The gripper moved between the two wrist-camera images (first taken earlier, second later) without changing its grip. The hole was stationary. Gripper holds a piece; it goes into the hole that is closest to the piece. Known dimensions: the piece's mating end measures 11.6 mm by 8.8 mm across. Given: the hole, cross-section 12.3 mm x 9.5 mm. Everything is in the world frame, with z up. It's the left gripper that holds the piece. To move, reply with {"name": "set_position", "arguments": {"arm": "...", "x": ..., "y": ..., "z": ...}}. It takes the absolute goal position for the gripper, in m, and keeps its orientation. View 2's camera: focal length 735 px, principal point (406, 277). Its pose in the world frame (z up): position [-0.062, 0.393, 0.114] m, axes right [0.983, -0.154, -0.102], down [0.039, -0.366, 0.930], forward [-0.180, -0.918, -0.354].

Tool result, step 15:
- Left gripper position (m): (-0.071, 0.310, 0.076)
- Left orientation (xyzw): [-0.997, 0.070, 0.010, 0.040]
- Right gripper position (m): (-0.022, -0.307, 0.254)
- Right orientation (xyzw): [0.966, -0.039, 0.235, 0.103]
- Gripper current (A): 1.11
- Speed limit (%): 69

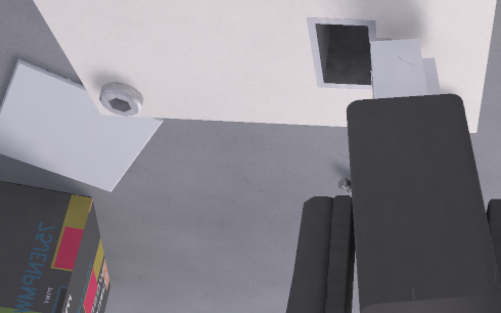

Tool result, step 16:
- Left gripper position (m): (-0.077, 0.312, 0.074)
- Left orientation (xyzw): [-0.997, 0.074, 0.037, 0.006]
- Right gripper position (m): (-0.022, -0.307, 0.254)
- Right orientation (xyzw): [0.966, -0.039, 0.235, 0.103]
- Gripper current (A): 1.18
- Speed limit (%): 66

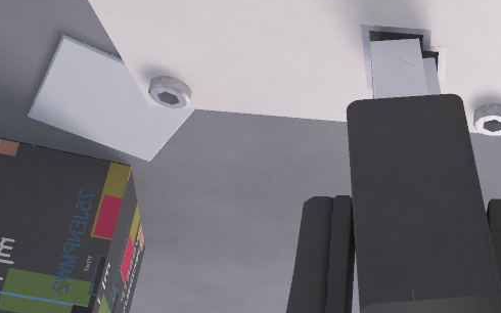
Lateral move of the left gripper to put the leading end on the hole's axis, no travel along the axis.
{"name": "set_position", "arguments": {"arm": "left", "x": -0.077, "y": 0.312, "z": 0.074}}
